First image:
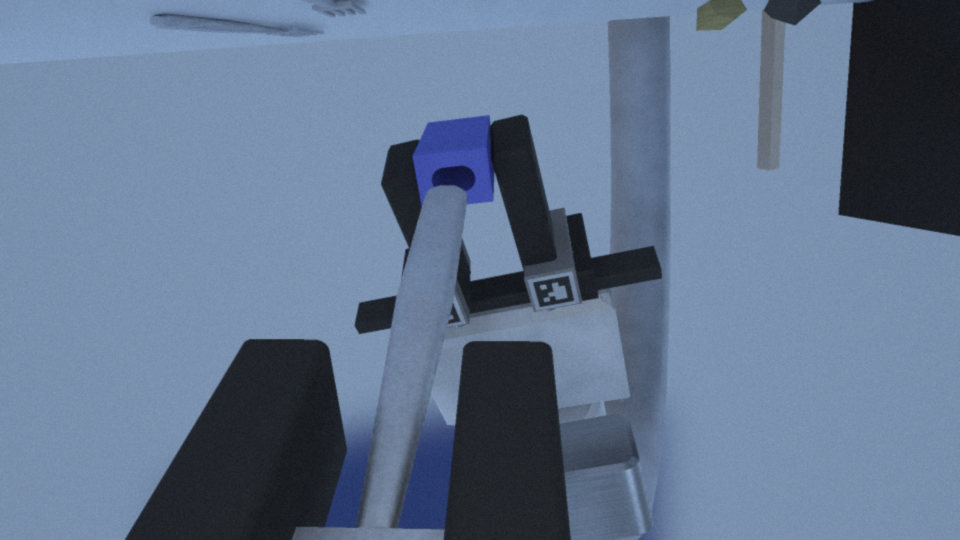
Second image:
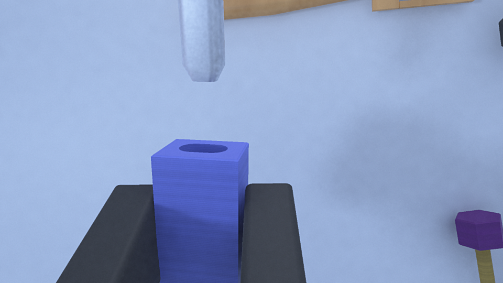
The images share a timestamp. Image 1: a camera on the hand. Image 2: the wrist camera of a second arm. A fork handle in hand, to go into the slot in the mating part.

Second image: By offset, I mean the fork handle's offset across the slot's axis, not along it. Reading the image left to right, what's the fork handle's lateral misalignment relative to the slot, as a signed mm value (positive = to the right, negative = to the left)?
+1 mm
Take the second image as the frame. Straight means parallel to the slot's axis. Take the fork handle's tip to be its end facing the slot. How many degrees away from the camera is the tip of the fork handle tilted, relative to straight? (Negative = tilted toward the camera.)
3°
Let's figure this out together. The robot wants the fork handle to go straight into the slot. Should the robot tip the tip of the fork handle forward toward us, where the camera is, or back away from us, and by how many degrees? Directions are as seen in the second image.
Forward toward us, 3 degrees.
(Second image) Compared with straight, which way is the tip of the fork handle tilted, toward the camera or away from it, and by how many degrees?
Away from the camera, 3°
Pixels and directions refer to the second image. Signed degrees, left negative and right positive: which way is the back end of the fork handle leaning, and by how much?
-2°
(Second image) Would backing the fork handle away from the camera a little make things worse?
Yes
